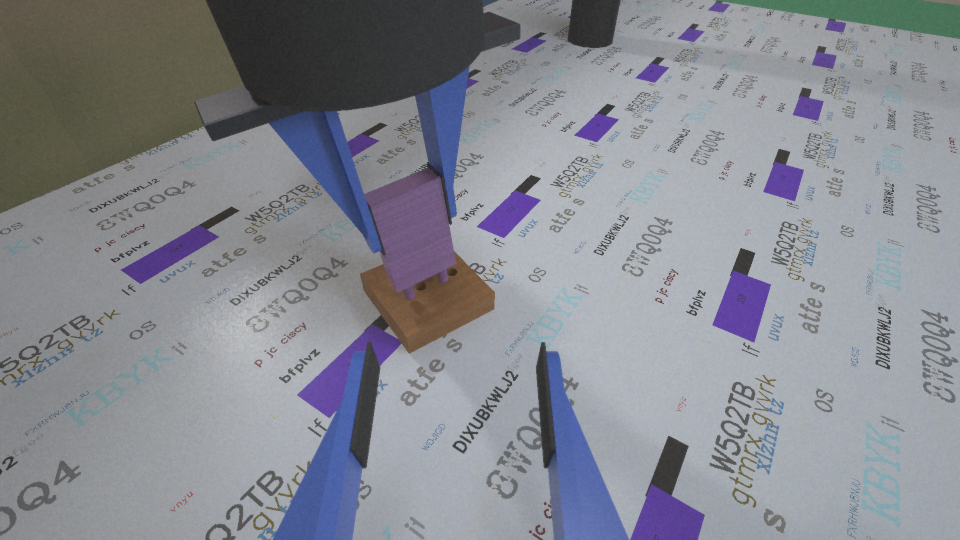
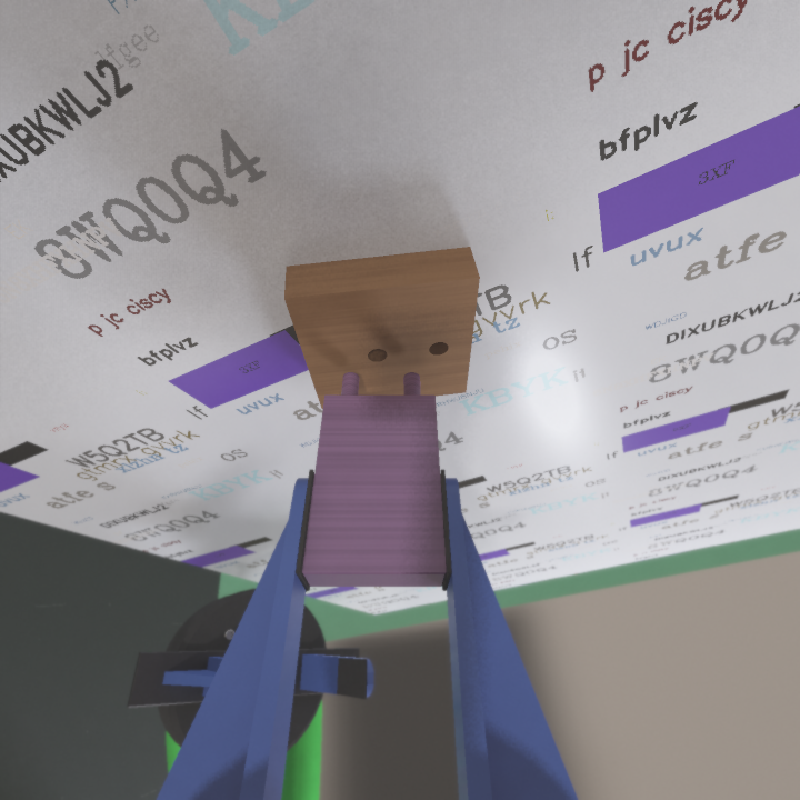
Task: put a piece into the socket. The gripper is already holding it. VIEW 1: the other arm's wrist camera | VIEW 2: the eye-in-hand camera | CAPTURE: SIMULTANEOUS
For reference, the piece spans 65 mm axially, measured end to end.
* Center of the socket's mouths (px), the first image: [436, 279]
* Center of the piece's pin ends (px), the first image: [427, 288]
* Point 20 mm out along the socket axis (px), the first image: [434, 251]
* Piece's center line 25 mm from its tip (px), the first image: [418, 253]
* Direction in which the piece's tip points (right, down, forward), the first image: [0.10, 0.71, 0.70]
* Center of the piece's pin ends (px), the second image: [381, 376]
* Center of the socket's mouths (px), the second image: [408, 352]
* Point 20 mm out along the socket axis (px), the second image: [415, 402]
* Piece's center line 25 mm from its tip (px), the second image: [379, 440]
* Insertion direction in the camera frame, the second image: [-0.10, -0.81, 0.57]
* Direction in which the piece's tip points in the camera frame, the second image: [0.00, -0.79, 0.61]
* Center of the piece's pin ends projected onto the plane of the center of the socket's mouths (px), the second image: [380, 367]
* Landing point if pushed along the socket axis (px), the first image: [427, 293]
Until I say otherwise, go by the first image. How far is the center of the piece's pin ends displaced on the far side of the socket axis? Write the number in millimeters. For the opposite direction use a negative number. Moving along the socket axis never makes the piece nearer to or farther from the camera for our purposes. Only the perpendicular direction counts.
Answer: -10.0
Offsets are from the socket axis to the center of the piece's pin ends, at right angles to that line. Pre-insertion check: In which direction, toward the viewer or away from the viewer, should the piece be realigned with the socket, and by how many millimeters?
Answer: Away from the viewer, 10.0 mm
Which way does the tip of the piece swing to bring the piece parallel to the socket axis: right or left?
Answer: Left
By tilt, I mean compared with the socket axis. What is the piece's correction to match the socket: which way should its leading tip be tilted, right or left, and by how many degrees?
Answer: Left, 6 degrees
